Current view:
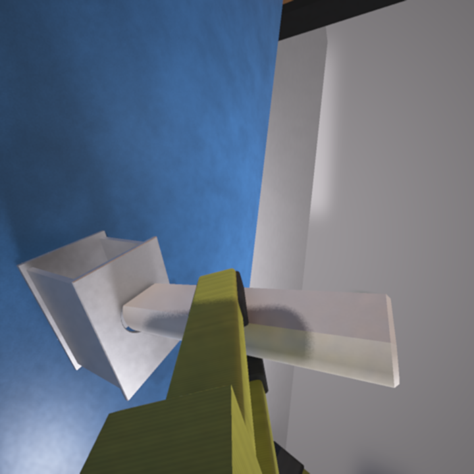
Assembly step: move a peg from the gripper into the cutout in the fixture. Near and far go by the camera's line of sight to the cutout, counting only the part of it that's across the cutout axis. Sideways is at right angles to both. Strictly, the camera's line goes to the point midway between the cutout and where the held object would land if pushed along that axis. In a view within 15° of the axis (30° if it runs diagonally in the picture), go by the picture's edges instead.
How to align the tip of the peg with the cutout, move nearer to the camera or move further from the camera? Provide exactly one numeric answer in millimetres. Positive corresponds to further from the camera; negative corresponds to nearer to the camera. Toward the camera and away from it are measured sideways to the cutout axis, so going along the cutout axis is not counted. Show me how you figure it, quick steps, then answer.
Tip at [143, 305], cutout at [143, 307]
Gap along the axis ≈ 1.4 mm
Pushed straight in, it lands at [142, 304]
Its miss has a component of 2.3 px nearer to the camera
Scale that way ≈ 1.31 px/mm
Offset = 2.3 / 1.31 = 1.8 mm
=> 1.8
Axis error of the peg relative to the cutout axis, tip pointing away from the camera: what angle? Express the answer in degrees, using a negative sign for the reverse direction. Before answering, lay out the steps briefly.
Tip at [143, 305]
50 mm back along its center line: [215, 314]
If it were straight, that would be at [220, 328]
The difference has a component of 7.2 px nearer to the camera
At about 1.04 px/mm, that's 7.2 / 1.04 = 6.9 mm
Its back end leans asin(6.9 / 50) = 8° that way, so its tip points further from the camera
=> 8
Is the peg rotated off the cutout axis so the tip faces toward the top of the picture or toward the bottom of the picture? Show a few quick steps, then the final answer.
Tip at [143, 305]
50 mm back along its center line: [215, 314]
If it were straight, that would be at [220, 328]
The difference has a component of 12.1 px toward the top of the picture
At about 2.37 px/mm, that's 12.1 / 2.37 = 5.1 mm
Its back end leans asin(5.1 / 50) = 6° that way, so its tip points toward the bottom of the picture
=> down
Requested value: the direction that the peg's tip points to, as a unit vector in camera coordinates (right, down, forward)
[-0.85, 0.07, 0.52]
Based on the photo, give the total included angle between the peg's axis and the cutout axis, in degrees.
10
